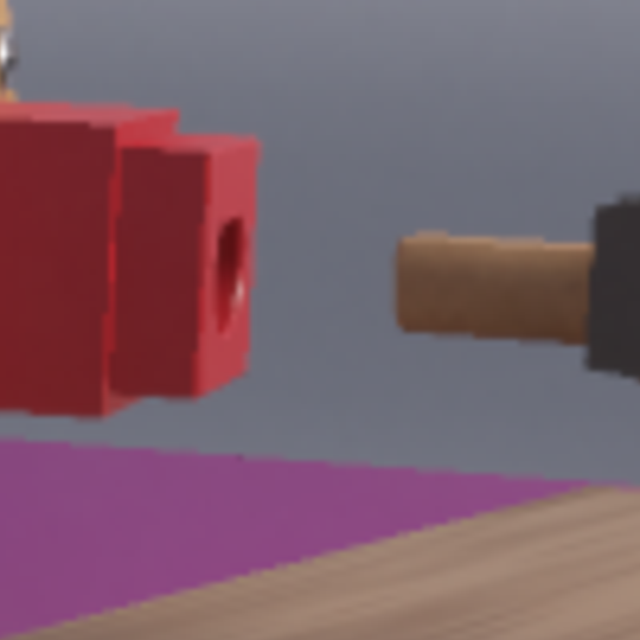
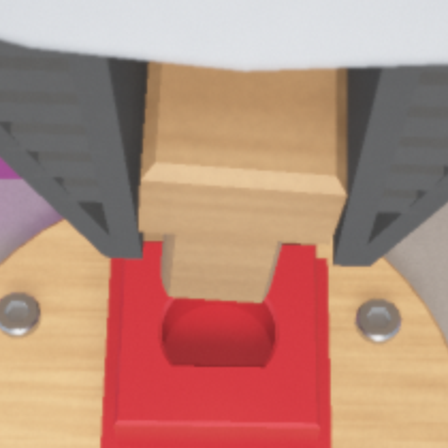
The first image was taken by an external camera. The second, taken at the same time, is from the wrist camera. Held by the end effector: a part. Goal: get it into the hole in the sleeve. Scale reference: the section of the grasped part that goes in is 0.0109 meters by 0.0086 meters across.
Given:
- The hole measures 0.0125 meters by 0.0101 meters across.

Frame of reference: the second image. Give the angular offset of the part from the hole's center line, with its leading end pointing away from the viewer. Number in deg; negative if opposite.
0

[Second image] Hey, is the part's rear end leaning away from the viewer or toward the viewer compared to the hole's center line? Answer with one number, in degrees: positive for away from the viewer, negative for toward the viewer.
0

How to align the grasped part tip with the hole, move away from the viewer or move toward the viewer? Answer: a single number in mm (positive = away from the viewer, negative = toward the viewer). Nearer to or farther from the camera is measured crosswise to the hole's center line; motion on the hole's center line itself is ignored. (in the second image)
0.6

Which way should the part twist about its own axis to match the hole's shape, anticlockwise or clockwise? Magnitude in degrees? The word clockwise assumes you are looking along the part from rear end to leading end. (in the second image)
Anticlockwise, 1°

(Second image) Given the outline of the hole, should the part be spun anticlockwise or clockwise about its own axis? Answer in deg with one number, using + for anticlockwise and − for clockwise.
1

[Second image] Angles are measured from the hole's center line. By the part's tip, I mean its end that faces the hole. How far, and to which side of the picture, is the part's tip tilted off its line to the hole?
4° to the left

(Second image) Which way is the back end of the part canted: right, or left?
It's canted right.

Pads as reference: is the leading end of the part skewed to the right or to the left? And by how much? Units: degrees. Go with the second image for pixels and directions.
Left, 4°
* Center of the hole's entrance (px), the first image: (229, 266)
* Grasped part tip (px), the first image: (405, 270)
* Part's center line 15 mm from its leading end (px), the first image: (573, 282)
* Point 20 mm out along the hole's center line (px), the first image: (452, 280)
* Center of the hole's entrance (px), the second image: (218, 329)
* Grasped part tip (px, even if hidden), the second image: (216, 272)
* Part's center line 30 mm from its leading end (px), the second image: (246, 105)
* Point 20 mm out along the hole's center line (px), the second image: (221, 248)
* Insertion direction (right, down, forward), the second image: [-0.04, 0.41, 0.91]
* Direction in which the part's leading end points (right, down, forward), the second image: [-0.10, 0.41, 0.91]
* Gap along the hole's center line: 15.7 mm
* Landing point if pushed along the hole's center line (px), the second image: (214, 334)
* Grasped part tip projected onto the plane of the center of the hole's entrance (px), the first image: (231, 259)
